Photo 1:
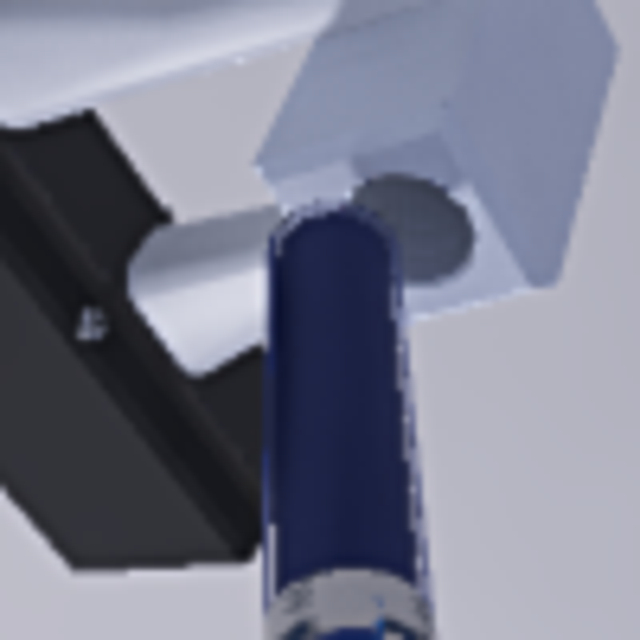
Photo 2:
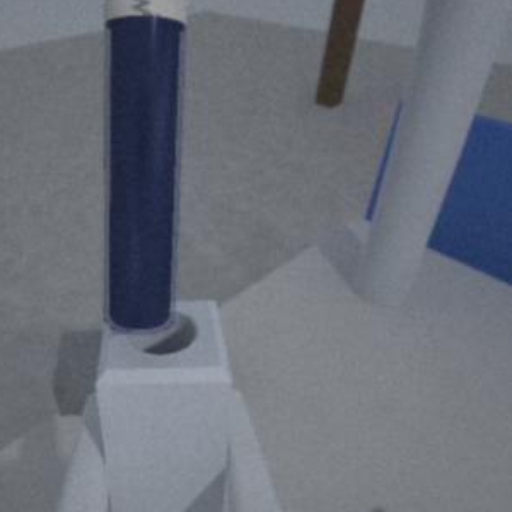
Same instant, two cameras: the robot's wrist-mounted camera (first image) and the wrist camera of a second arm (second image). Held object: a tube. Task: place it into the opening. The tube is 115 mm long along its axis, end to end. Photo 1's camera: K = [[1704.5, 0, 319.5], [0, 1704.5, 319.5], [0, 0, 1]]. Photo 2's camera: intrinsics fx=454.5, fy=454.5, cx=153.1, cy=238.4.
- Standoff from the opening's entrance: 7 mm
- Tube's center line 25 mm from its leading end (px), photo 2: (141, 201)
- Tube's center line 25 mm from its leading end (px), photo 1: (338, 393)

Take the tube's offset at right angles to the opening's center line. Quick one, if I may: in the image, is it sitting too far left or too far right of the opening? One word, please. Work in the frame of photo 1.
left

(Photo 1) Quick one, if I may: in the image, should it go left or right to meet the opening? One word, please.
right
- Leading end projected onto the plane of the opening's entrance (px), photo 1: (347, 215)
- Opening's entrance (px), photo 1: (408, 232)
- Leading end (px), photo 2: (139, 322)
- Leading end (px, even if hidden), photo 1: (332, 250)

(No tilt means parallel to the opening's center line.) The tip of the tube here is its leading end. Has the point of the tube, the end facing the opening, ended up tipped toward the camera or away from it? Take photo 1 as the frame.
Away from it

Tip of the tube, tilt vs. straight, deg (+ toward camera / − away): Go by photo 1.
-10°
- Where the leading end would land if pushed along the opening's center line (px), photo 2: (140, 346)
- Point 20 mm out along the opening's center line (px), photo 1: (364, 350)
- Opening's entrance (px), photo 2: (161, 328)

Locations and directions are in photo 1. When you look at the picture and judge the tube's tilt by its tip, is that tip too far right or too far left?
The tip is too far left.

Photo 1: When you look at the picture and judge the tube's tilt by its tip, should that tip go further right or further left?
The tip should go further right.

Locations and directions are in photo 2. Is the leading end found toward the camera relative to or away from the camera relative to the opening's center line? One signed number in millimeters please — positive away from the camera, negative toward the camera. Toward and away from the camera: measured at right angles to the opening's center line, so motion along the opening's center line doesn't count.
-5

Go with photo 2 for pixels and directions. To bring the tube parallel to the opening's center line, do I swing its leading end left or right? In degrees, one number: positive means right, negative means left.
4

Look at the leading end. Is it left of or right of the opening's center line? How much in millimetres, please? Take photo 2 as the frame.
5 mm left

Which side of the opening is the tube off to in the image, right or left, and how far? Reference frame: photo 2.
Left, 5 mm

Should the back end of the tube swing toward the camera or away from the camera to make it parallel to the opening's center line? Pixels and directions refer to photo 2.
Toward

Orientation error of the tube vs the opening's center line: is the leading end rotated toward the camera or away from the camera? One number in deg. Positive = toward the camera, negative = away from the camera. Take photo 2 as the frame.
17
